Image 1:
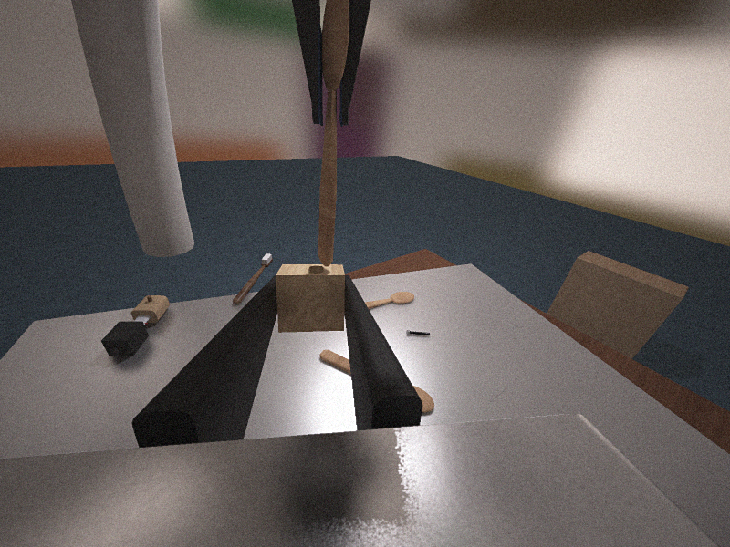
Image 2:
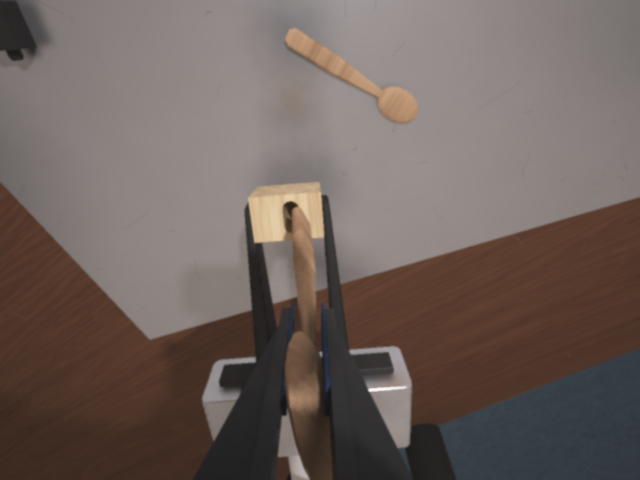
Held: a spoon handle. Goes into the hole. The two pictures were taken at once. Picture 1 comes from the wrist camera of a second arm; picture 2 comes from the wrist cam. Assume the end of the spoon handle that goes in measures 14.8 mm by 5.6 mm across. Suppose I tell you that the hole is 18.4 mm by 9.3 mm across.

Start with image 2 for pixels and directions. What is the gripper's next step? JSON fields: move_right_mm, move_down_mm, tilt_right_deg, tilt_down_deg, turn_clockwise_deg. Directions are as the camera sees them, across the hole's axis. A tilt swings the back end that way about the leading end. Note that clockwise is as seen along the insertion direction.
{"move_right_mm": -5.5, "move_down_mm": 1.7, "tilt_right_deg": -3, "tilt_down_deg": -11, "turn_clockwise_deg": 22}
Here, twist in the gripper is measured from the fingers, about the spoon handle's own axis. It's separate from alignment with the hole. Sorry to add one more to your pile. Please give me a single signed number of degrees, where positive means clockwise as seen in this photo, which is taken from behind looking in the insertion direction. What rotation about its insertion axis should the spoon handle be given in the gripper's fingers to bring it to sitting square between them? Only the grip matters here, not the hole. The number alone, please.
28
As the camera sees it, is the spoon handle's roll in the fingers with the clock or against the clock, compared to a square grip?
against the clock
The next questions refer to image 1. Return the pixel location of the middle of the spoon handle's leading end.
(325, 263)
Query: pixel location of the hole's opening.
(316, 269)
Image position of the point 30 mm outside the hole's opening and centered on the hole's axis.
(315, 220)
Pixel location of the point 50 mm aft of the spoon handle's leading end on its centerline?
(328, 181)
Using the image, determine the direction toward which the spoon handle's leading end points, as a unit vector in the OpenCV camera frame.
[-0.10, 0.89, 0.44]
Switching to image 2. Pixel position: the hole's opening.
(291, 217)
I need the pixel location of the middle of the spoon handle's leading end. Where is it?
(301, 215)
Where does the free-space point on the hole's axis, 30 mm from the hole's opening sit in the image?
(287, 233)
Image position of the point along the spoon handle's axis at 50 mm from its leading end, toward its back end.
(304, 266)
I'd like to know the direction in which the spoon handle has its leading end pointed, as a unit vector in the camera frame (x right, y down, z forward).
[-0.07, -0.48, 0.87]
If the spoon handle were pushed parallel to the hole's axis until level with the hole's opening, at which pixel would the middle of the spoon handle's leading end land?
(301, 214)
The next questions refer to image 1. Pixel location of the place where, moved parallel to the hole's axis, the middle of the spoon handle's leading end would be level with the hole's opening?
(325, 268)
